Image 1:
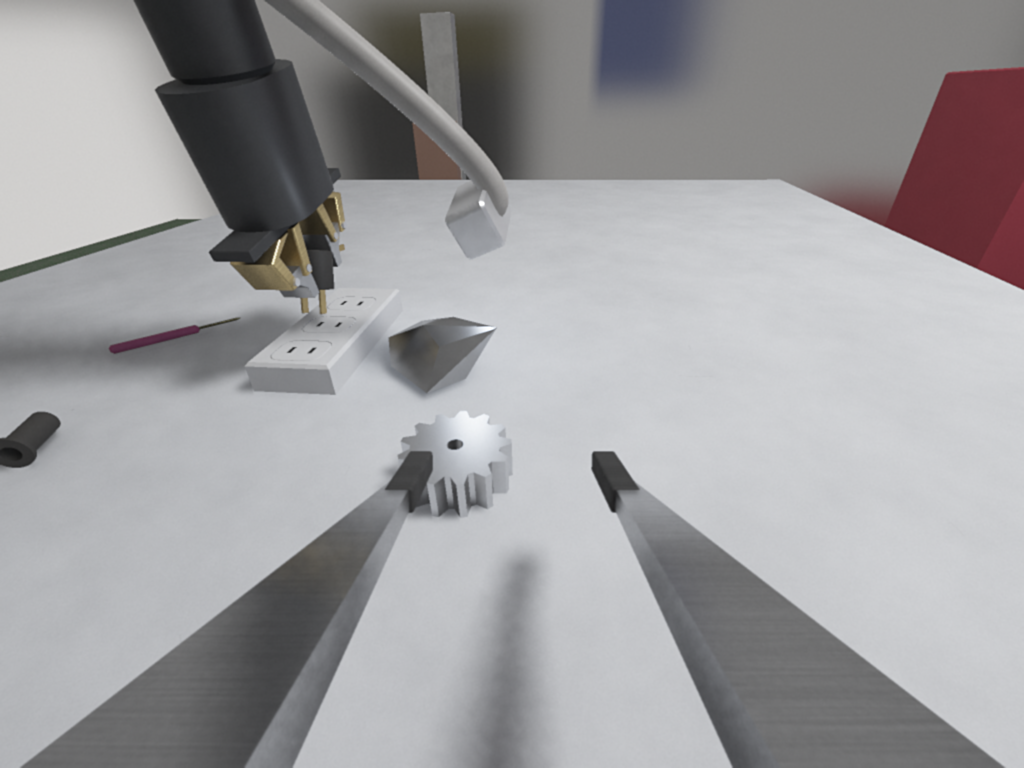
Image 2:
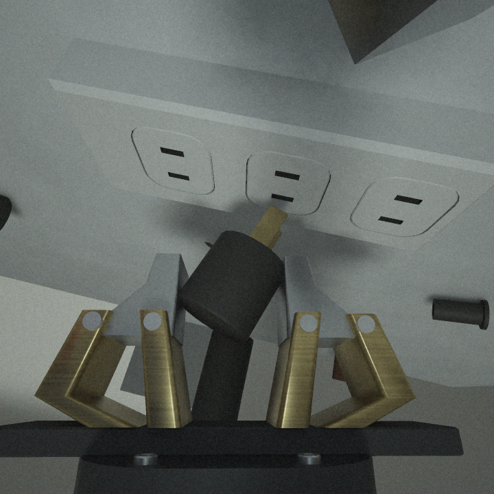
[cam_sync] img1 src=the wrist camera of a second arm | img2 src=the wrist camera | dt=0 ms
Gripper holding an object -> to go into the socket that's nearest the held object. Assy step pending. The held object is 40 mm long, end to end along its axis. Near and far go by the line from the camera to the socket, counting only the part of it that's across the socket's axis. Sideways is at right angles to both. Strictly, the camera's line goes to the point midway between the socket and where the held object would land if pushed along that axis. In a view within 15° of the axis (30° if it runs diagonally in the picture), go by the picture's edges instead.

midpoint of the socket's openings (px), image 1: (329, 324)
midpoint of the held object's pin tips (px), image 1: (314, 313)
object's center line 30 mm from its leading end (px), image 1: (310, 266)
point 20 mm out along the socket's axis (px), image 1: (321, 295)
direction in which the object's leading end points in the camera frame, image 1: [-0.03, 0.97, 0.25]
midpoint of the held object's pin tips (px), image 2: (276, 219)
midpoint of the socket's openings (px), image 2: (284, 187)
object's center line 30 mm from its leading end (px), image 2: (228, 293)
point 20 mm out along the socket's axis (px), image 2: (272, 242)
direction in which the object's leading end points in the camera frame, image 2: [0.52, -0.77, 0.37]
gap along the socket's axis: 7.4 mm
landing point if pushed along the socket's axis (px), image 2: (280, 201)
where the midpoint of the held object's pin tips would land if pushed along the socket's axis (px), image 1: (317, 323)
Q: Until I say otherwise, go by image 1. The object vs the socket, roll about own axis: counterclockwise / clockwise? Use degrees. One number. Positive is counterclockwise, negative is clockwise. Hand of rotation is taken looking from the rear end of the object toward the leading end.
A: -1.5
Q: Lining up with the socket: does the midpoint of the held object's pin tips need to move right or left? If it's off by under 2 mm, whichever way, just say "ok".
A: right
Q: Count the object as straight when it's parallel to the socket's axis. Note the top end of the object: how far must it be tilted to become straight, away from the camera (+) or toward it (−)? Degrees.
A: -15.0°
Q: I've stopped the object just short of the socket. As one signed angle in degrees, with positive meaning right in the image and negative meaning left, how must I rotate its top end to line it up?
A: -10.2°
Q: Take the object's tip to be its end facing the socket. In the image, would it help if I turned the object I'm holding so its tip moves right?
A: Yes
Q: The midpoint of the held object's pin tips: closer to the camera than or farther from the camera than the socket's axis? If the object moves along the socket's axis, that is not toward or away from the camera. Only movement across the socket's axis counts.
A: farther
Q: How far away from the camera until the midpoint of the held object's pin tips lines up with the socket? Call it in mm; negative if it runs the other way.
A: -4.7
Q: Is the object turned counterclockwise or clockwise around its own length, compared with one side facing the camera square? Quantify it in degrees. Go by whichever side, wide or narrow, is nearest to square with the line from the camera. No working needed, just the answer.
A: clockwise, 31.2°
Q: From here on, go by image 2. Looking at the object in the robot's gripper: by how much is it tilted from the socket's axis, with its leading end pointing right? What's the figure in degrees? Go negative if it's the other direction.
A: 18.0
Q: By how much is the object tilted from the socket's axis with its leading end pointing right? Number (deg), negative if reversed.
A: 18.0
